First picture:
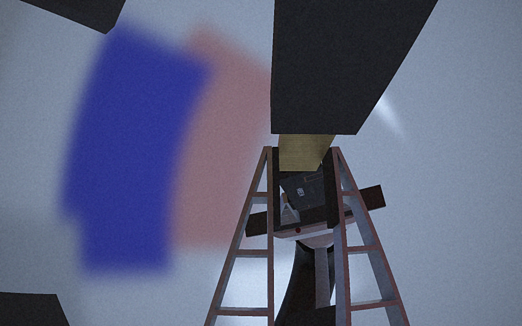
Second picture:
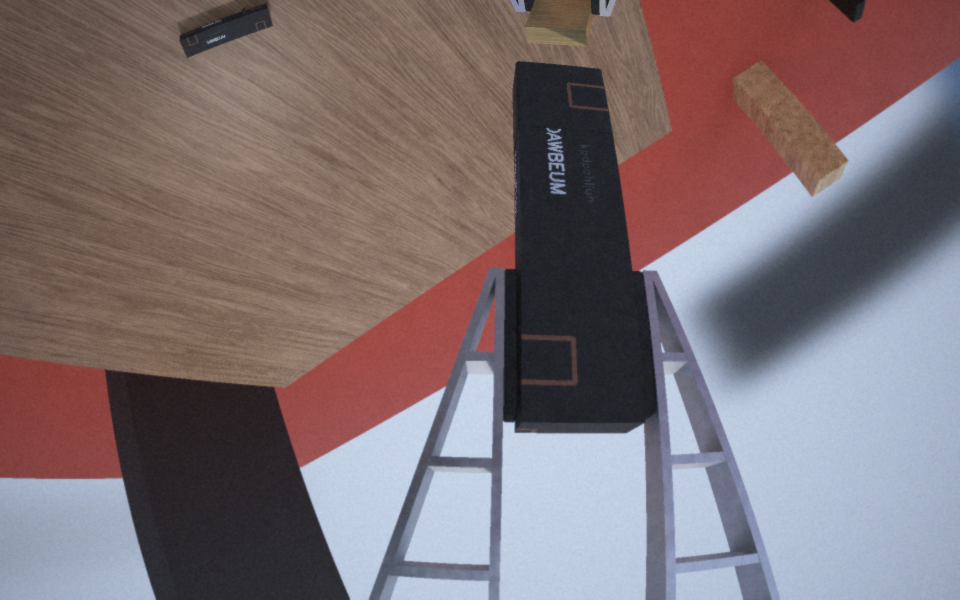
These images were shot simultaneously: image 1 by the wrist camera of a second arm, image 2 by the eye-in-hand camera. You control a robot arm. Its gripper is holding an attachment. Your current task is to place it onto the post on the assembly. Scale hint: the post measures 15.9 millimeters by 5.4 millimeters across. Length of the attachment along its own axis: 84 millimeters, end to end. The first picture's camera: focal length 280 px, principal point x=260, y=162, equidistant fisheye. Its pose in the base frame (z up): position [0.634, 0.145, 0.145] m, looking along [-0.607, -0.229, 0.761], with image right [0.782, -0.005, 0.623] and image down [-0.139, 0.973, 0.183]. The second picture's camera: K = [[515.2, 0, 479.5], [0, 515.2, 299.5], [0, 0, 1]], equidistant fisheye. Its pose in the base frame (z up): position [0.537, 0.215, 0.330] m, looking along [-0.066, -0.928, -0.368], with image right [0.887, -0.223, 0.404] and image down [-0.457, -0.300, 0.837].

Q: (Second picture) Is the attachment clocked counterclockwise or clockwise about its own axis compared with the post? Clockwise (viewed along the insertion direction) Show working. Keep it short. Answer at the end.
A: Across its leading end, its midline runs from x=514, y=76 to x=597, y=84
Matched to the post, that would run from x=514, y=83 to x=598, y=76
So it's rolled about 13° clockwise
Answer: clockwise

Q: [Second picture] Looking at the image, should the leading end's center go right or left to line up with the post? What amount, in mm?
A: 3.1 mm left

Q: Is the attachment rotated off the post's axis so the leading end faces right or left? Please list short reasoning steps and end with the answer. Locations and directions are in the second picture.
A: Leading end at x=556, y=79
50 mm back along its center line: x=570, y=251
If it were straight, that would be at x=509, y=248
The difference has a component of 58.8 px right
At about 5.08 px/mm, that's 58.8 / 5.08 = 11.6 mm
Its tail end leans asin(11.6 / 50) = 13° that way, so its leading end points left
Answer: left

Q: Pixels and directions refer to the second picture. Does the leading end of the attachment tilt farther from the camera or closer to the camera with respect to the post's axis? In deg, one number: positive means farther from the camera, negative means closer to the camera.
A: 3

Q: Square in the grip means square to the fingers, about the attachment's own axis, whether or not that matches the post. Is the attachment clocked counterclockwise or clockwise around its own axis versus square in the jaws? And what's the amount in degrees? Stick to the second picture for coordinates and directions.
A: 4° clockwise

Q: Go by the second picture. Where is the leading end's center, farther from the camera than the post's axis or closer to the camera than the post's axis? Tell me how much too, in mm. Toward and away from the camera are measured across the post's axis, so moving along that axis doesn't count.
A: 4.6 mm farther

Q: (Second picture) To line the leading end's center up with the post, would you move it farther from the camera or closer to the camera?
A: closer
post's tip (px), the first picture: x=296, y=164
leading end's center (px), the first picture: x=296, y=162
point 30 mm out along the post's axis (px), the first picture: x=288, y=185
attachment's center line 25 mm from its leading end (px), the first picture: x=301, y=178
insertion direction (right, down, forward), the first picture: [0.00, -0.35, -0.94]
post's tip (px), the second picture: x=555, y=36
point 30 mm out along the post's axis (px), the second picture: x=532, y=115
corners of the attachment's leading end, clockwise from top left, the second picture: x=516, y=60, x=601, y=68, x=593, y=98, x=512, y=91
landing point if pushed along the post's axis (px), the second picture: x=563, y=52
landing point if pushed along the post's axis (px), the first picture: x=299, y=152

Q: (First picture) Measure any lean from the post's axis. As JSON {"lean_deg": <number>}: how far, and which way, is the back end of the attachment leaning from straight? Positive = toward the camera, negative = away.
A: {"lean_deg": -5}

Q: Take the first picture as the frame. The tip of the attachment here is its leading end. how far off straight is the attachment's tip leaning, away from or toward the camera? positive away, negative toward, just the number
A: -5°

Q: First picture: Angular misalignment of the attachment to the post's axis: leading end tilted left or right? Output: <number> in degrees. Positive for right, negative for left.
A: -13

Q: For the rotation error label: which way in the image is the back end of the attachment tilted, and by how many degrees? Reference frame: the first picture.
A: Right, 13°
